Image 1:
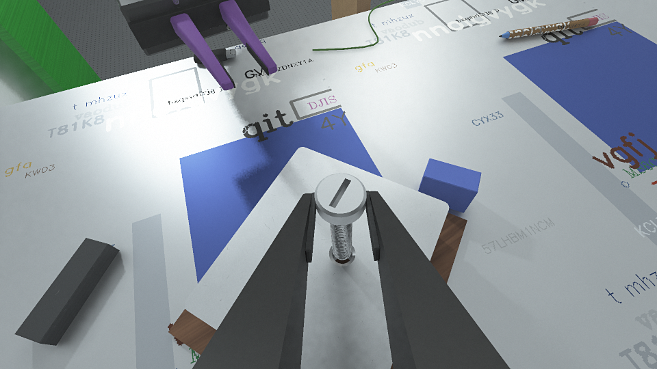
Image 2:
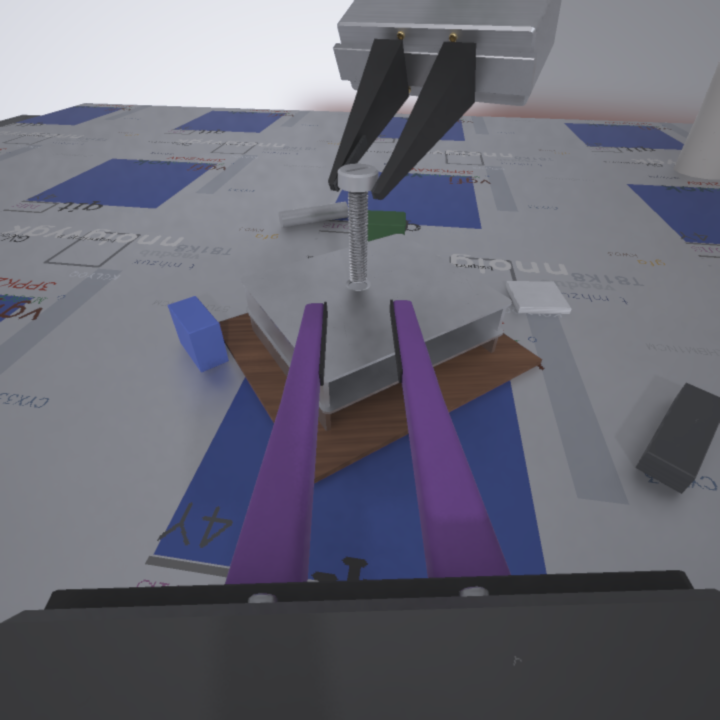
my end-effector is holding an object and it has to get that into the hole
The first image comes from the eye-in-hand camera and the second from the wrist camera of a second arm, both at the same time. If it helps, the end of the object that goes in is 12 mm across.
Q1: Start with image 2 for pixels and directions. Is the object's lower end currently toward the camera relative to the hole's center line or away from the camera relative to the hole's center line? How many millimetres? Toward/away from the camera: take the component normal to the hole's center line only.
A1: 0 mm
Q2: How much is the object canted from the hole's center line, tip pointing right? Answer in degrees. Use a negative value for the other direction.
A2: 0
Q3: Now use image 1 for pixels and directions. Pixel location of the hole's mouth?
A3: (342, 253)
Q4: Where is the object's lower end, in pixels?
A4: (342, 251)
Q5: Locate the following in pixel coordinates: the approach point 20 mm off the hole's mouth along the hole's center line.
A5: (341, 241)
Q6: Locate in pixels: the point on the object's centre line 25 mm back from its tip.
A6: (341, 234)
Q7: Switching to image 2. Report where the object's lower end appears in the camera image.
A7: (358, 279)
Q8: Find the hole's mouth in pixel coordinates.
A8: (358, 284)
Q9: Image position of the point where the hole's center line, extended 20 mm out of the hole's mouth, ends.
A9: (358, 257)
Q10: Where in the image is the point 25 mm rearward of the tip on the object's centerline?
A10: (358, 244)
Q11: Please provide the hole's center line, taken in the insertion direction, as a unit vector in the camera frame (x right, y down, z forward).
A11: [0.00, 0.77, 0.64]
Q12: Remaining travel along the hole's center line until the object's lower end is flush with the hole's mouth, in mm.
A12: 4 mm
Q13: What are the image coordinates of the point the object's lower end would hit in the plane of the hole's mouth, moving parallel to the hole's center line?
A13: (358, 284)
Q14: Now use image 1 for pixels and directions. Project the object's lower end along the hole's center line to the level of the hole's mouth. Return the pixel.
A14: (342, 253)
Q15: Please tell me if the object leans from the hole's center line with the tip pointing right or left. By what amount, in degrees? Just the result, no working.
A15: 0°
